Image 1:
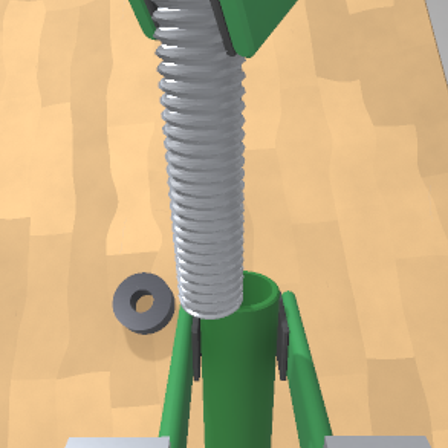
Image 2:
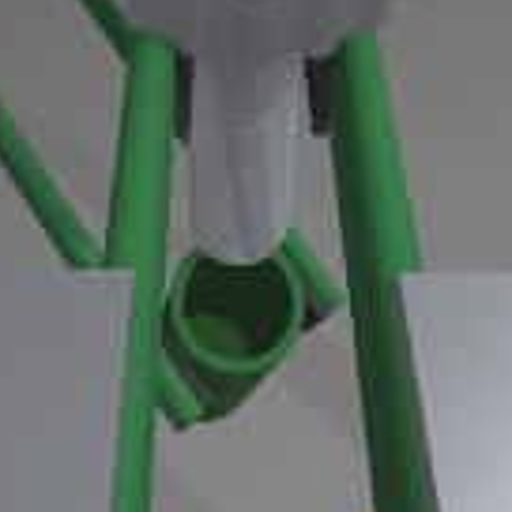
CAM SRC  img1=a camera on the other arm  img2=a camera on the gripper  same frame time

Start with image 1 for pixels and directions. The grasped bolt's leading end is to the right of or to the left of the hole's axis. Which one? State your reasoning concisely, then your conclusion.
Tip at (211, 299), hole at (239, 288)
Gap along the axis ≈ 2.1 mm
Pushed straight in, it lands at (211, 308)
Its miss has a component of 28.0 px to the left
Scale that way ≈ 5.19 px/mm
Offset = 28.0 / 5.19 = 5.4 mm
So: Left
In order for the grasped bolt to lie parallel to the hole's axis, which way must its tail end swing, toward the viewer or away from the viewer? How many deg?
Away, 10°
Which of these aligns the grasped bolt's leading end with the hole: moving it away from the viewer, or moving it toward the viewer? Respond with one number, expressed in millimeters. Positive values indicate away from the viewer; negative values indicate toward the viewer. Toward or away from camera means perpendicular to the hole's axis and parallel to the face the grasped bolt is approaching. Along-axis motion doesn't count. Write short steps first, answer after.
Image 1: tip at (211, 299), hole at (239, 288)
Image 2: tip at (238, 219), hole at (237, 301)
Let g be the gap along the axis, d the offset away from image 1's camera, and s the offset to the right in image 1
s ≈ -5.4 mm
In image 1 it looks -2.0 mm out along the axis: 0.86 g + 0.51 d + 0.02 s = -2.0
In image 2 it looks -4.6 mm across the axis (right is positive): 0.92 d - 0.39 s = -4.6
Solving: g = 2.1 mm, d = -7.3 mm
So: 7.3
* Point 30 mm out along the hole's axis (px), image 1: (241, 136)
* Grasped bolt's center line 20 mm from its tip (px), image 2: (242, 144)
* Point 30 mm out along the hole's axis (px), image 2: (272, 238)
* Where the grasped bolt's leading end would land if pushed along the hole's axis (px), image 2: (236, 223)
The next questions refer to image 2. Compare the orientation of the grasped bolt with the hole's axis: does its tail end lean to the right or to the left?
Left
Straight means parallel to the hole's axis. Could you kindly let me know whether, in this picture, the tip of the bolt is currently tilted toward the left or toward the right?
The tip is tilted toward the right.
